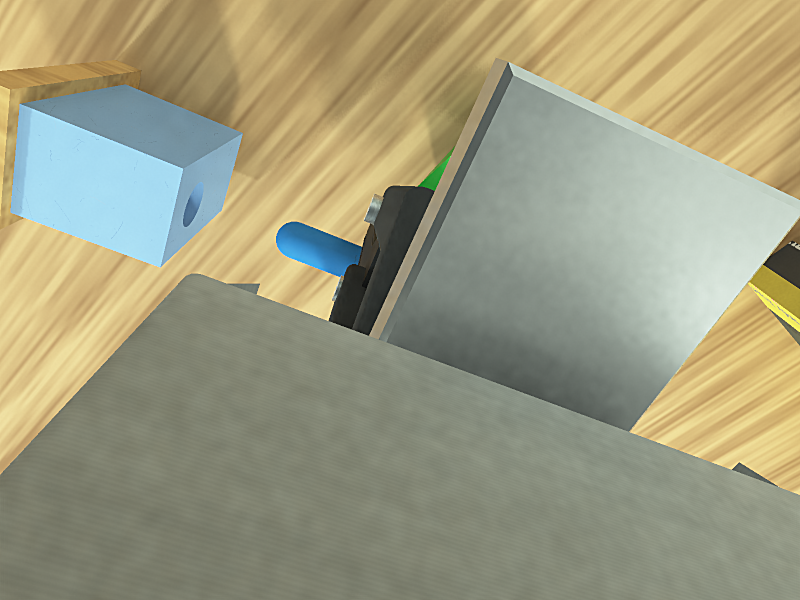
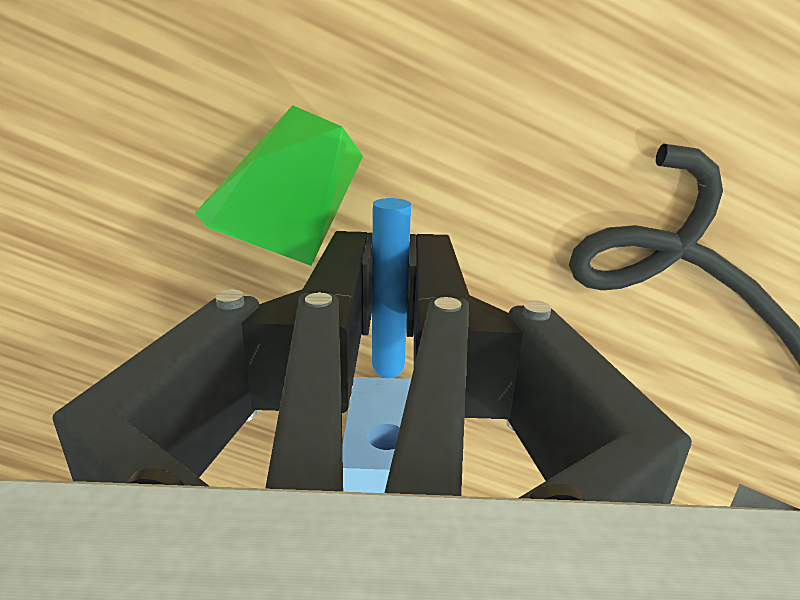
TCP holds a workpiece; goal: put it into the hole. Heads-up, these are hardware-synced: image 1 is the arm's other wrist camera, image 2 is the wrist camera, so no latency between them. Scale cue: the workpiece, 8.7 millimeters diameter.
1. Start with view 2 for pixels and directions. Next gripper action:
Move the workpiece 2.1 mm toward the camera. Then push it straight in.
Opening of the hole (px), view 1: x=193, y=204
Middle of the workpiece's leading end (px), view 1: x=277, y=233
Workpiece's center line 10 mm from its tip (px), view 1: x=318, y=249
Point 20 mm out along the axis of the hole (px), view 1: x=279, y=237
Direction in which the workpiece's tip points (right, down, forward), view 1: [-0.92, -0.35, -0.15]
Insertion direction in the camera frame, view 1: [-0.92, -0.35, -0.15]
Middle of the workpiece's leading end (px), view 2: x=388, y=375
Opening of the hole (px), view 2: x=386, y=436
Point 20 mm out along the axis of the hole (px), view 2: x=388, y=376
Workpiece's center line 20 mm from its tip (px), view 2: x=389, y=308
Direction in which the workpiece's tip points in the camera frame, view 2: [-0.03, 0.89, 0.45]
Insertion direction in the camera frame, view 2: [-0.03, 0.89, 0.45]
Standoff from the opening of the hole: 19.1 mm
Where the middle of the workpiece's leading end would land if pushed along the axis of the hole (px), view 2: x=386, y=431
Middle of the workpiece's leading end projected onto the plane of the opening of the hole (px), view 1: x=196, y=202
